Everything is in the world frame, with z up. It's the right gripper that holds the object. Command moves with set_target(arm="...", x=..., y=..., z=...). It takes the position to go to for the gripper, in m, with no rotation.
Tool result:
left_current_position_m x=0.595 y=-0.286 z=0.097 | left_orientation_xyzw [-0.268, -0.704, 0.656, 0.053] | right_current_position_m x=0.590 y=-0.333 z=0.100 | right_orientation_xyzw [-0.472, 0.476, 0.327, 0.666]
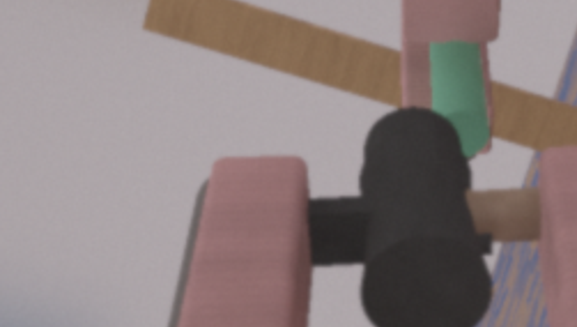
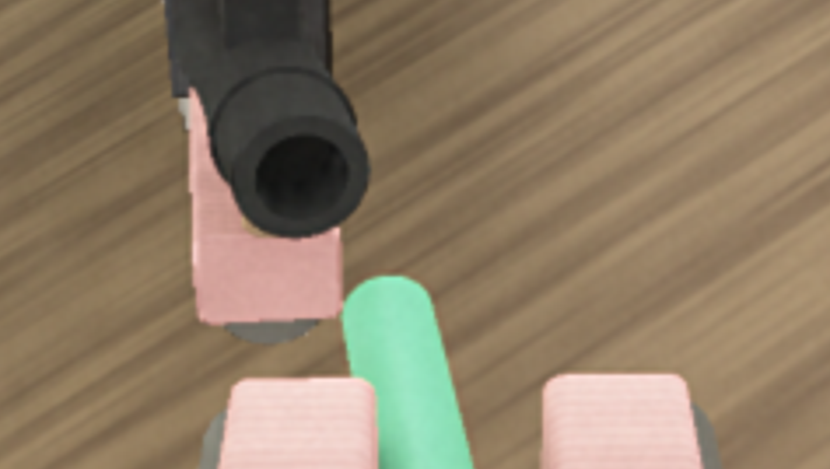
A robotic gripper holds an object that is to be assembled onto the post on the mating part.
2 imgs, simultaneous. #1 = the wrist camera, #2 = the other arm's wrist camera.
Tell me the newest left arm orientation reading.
[-0.268, -0.704, 0.656, 0.053]
